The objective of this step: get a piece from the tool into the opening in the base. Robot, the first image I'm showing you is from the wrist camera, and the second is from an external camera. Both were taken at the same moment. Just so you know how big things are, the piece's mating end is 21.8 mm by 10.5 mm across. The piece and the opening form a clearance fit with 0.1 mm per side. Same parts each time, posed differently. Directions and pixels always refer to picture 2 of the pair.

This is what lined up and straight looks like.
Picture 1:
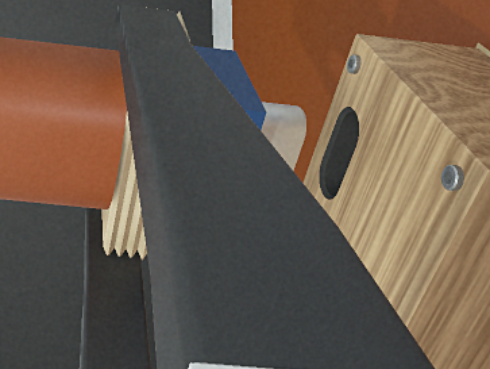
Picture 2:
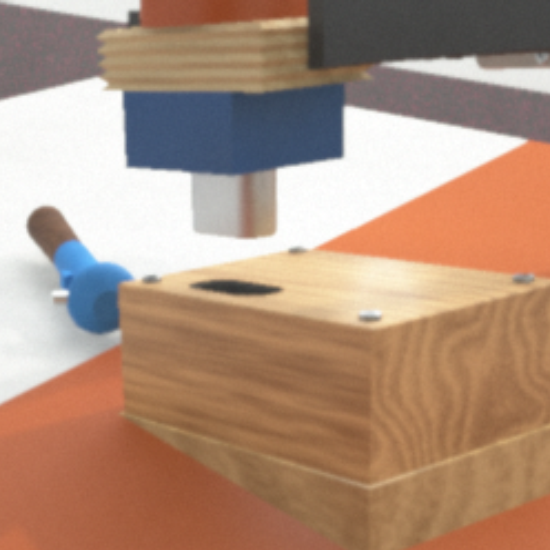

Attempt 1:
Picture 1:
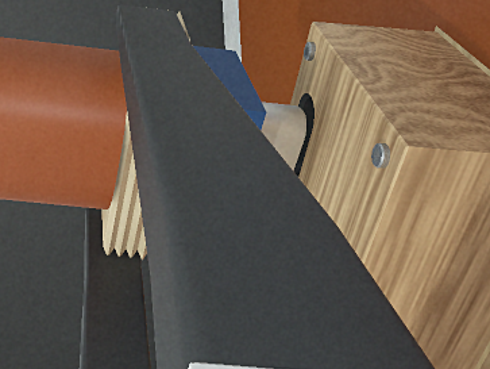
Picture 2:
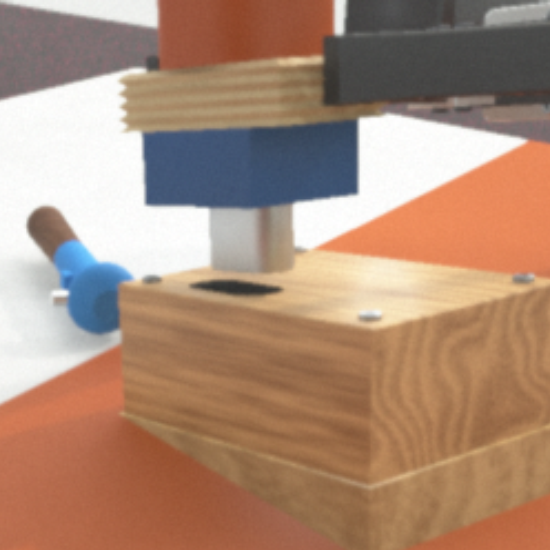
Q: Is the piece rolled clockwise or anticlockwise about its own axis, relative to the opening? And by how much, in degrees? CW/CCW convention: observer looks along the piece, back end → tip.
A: 0 degrees
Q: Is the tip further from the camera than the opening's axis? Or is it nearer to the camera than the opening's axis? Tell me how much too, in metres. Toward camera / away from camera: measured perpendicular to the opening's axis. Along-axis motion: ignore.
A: 0.003 m further
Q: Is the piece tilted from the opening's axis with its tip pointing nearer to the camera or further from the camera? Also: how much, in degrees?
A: 3 degrees nearer
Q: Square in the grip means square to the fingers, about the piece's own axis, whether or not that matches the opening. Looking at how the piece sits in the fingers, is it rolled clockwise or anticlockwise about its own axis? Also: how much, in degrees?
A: 0 degrees
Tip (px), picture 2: [251, 269]
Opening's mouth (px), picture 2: [235, 287]
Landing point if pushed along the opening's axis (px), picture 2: [252, 283]
